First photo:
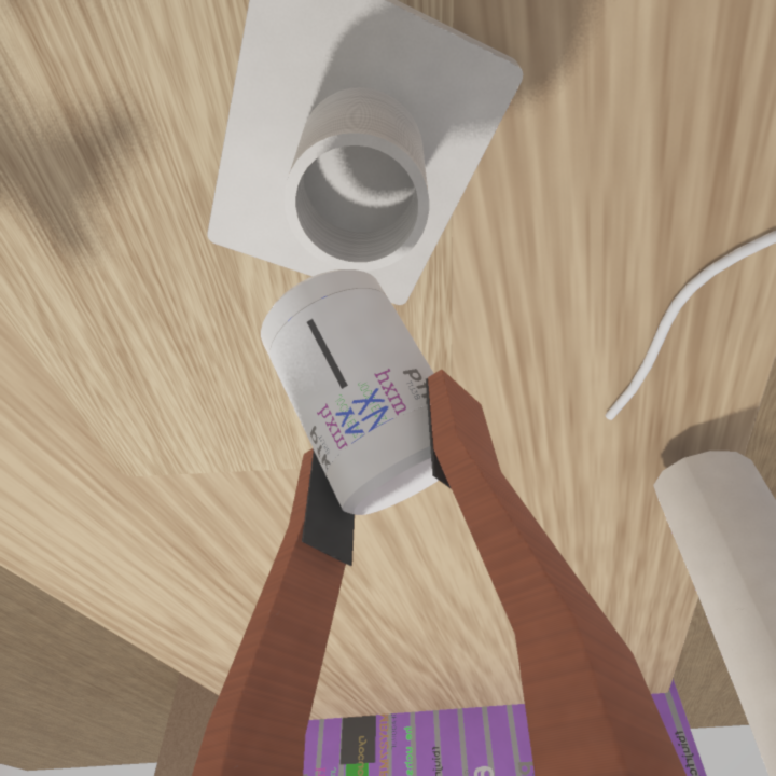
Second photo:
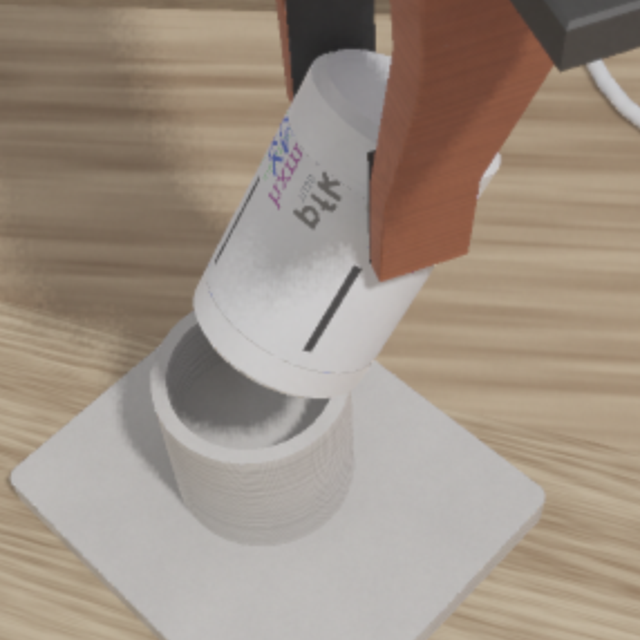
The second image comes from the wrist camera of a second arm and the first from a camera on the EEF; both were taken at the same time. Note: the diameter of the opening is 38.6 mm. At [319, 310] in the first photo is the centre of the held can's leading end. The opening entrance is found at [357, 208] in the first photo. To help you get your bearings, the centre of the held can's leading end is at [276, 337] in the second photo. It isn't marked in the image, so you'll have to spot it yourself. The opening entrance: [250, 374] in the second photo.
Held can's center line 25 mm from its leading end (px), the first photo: [358, 381]
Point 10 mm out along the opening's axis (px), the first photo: [355, 224]
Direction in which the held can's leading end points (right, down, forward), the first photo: [-0.46, -0.81, 0.36]
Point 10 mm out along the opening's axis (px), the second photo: [246, 350]
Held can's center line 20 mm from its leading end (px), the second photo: [320, 260]
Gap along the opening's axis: 0.035 m
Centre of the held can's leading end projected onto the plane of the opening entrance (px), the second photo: [287, 426]
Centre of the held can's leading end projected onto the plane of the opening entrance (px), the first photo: [329, 246]
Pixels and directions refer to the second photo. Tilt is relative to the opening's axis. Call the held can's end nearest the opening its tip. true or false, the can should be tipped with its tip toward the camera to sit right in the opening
false
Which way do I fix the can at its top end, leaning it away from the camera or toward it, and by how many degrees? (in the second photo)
Toward the camera, 16°
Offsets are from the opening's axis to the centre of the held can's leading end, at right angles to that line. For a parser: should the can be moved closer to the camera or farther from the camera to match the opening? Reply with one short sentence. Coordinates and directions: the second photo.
It should be moved farther from the camera.
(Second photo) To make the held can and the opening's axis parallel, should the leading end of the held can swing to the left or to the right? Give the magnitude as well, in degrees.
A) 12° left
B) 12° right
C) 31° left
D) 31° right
D
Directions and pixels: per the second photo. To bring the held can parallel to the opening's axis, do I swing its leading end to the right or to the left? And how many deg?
Right, 31°
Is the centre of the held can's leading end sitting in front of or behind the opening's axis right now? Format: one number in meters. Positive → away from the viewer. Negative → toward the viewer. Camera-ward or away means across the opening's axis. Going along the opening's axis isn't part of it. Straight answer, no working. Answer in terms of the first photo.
0.015
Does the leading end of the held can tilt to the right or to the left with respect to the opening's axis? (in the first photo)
Left
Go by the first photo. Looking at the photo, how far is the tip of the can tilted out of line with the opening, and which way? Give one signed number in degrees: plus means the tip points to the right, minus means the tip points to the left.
-31°
